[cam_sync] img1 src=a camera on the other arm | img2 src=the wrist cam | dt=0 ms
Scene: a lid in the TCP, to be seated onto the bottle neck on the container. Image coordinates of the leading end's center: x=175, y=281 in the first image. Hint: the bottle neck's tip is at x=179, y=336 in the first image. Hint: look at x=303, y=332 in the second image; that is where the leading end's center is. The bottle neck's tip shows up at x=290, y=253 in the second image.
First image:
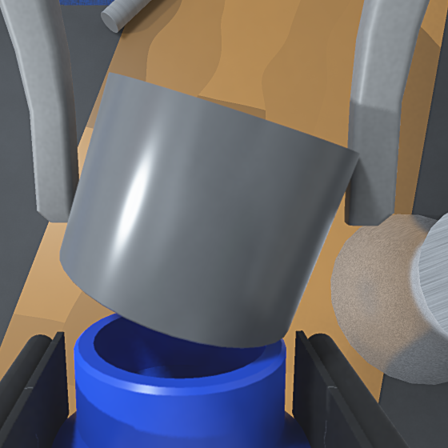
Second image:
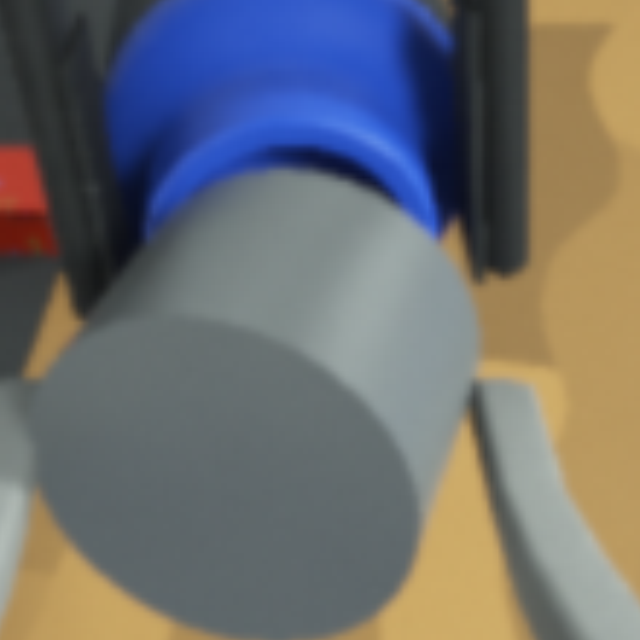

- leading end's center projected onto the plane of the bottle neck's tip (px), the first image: x=175, y=322
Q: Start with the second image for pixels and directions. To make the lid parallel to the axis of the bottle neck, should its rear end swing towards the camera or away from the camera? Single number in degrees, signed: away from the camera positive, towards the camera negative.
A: 4
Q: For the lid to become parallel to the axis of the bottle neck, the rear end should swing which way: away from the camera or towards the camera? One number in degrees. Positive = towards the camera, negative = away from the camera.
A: -4
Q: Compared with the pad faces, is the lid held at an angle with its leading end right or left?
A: right
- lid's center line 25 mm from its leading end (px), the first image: x=225, y=135
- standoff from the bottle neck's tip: 7.1 mm
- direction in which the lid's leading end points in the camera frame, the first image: [-0.30, 0.93, 0.21]
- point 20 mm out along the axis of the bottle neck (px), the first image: x=178, y=208
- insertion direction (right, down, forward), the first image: [0.01, 0.99, 0.14]
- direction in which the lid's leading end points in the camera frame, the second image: [0.32, -0.60, 0.73]
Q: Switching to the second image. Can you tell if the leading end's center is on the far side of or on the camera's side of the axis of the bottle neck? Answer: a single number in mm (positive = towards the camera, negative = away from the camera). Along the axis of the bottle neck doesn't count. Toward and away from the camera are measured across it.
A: -5.6
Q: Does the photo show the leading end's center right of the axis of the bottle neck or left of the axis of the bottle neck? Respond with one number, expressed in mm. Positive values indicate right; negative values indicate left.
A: 0.9
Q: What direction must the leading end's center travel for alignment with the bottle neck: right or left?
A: left
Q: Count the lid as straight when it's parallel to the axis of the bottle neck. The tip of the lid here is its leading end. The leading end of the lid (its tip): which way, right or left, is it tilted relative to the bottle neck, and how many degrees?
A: Right, 18°
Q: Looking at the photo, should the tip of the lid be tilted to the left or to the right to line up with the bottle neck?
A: To the left.
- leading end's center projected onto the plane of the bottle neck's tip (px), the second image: x=301, y=294
